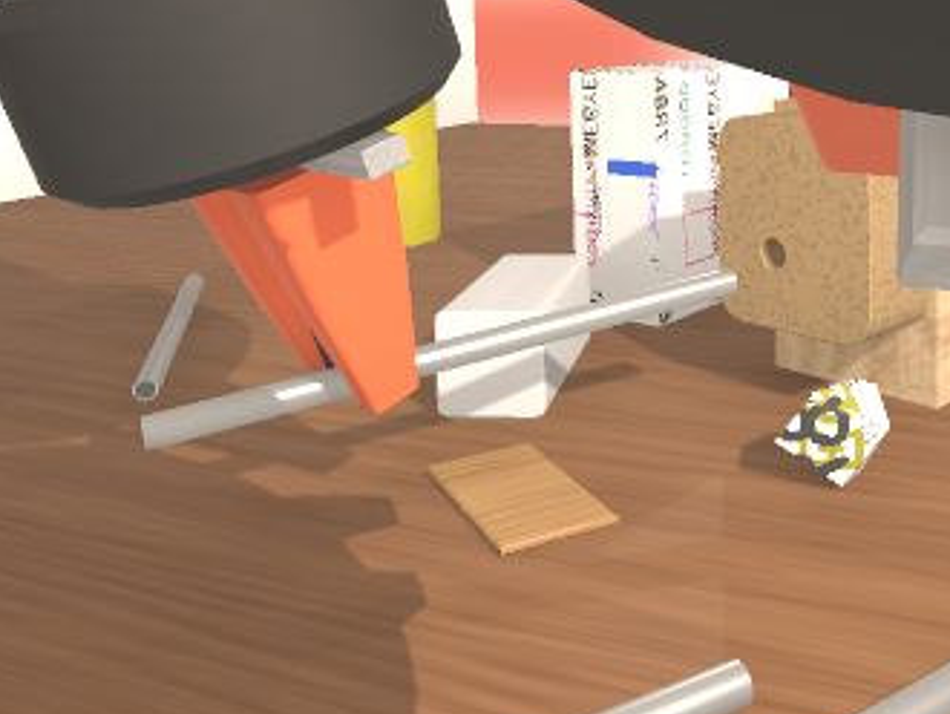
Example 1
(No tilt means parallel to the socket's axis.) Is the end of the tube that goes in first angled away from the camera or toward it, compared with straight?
toward
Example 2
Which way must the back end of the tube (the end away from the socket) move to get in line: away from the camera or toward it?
Toward it
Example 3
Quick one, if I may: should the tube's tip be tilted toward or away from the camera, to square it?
Away
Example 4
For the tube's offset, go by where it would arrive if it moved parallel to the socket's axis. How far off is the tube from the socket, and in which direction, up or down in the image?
4.0 mm down
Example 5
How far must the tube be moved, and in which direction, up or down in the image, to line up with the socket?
4.0 mm up
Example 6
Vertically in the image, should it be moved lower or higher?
Higher
